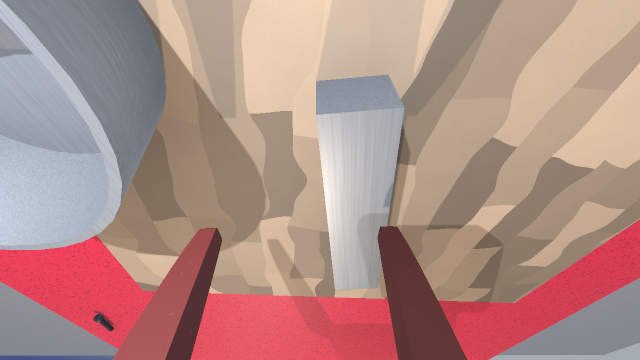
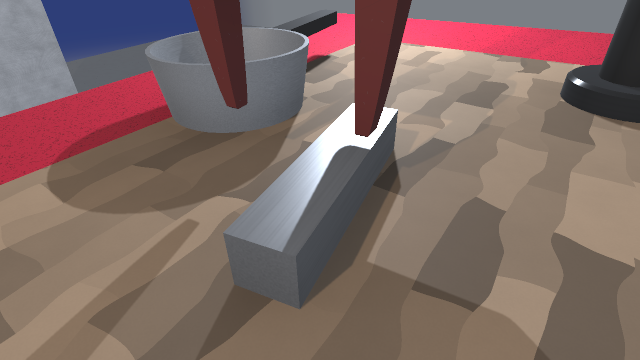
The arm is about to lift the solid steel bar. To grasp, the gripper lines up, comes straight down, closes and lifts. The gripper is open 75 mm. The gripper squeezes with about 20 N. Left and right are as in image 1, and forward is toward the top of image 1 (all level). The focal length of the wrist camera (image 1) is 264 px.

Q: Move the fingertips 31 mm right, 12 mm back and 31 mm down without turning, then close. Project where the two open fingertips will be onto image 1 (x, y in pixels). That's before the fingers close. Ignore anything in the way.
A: [291, 200] and [418, 199]

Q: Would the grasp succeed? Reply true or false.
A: true
